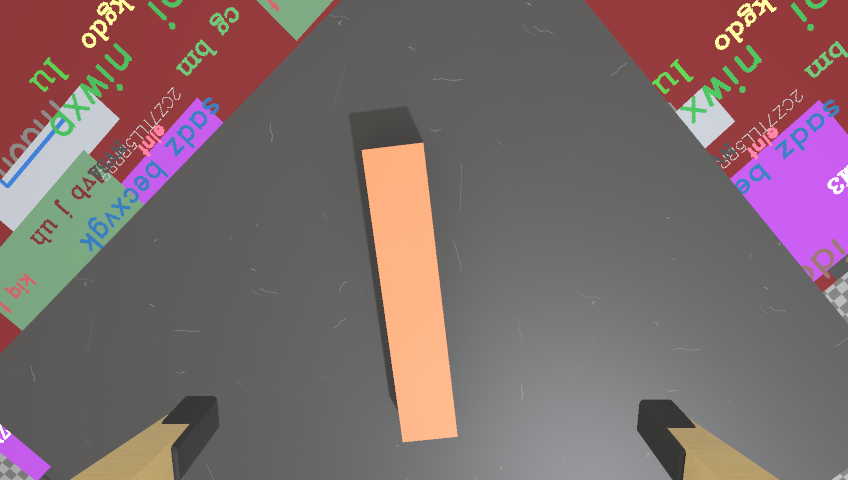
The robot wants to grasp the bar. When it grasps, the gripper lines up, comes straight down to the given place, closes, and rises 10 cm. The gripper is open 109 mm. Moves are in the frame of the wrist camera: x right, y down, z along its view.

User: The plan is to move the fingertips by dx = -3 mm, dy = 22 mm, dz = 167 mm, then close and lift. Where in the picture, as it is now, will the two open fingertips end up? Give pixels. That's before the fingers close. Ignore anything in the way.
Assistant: [327, 353] and [512, 354]

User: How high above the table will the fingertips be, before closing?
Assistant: 14 mm

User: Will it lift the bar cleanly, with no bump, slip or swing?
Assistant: Yes

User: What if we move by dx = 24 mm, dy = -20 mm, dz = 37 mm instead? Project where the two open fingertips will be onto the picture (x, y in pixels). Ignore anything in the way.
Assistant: [334, 315] and [662, 317]

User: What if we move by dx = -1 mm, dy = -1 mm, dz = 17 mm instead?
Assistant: [237, 389] and [607, 392]
